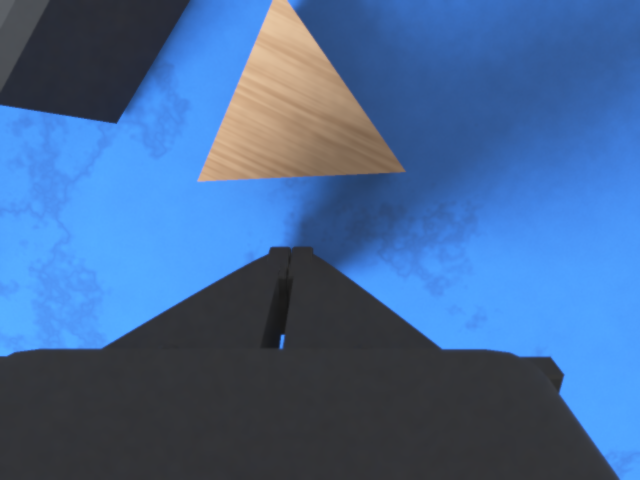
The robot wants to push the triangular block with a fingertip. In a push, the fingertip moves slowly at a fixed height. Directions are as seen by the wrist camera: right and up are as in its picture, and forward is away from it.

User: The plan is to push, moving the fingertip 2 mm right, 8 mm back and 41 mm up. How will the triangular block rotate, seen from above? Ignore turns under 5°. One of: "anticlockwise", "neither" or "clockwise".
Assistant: neither

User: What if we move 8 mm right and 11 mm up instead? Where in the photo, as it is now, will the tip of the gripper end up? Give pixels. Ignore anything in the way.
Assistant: (318, 238)
